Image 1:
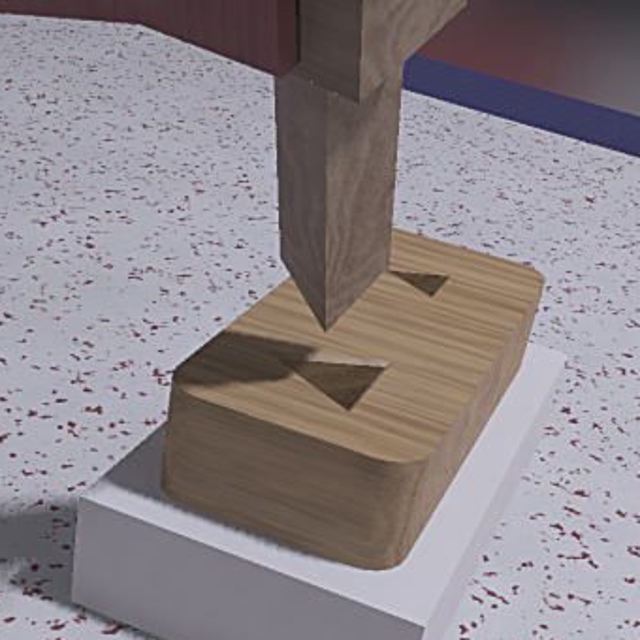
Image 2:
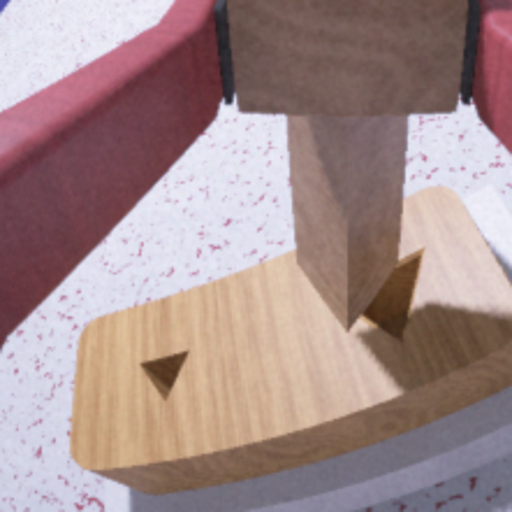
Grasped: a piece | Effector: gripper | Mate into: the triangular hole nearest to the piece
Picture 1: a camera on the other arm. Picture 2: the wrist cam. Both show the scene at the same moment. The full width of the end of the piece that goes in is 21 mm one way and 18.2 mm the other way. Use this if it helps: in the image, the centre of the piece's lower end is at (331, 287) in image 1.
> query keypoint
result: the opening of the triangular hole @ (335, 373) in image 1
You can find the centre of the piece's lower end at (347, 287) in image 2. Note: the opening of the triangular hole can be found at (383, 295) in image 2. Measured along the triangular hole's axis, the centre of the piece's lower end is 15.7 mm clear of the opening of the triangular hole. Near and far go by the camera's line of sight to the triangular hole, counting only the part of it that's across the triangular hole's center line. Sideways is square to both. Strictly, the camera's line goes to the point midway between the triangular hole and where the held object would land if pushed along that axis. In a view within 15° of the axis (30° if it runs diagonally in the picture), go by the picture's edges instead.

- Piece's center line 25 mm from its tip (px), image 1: (332, 186)
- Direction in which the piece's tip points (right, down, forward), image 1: [0.04, 0.58, 0.81]
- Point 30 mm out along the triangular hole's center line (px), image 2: (322, 231)
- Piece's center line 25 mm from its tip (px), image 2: (347, 208)
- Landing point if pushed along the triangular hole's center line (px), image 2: (378, 316)
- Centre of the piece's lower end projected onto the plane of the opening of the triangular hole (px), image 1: (317, 361)

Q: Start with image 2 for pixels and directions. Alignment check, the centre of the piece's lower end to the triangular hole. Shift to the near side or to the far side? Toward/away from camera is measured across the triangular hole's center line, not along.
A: Far side

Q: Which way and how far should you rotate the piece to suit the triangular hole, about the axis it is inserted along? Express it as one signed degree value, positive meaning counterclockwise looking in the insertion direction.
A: +13°

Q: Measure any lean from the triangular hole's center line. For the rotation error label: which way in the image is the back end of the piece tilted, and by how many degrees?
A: Right, 24°

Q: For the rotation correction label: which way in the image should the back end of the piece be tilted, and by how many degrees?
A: Left, 24°

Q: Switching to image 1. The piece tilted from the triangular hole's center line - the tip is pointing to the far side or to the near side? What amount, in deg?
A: Far side, 25°
